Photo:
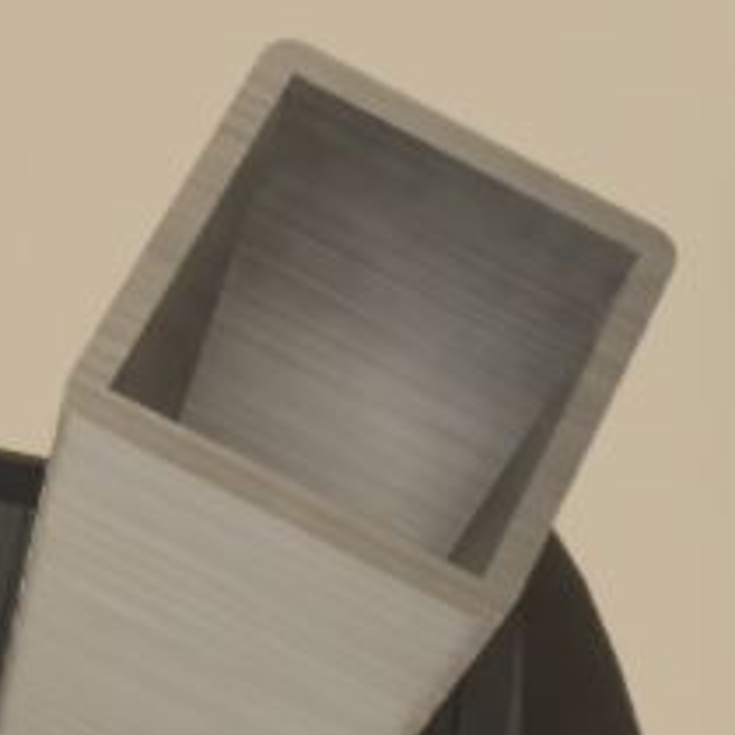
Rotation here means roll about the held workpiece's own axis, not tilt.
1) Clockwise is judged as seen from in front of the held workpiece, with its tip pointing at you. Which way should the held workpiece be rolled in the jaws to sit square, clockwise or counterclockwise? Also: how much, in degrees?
counterclockwise, 17°

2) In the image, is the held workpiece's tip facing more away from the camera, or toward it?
toward

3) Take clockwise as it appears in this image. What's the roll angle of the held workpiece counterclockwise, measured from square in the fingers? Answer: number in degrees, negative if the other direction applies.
-17
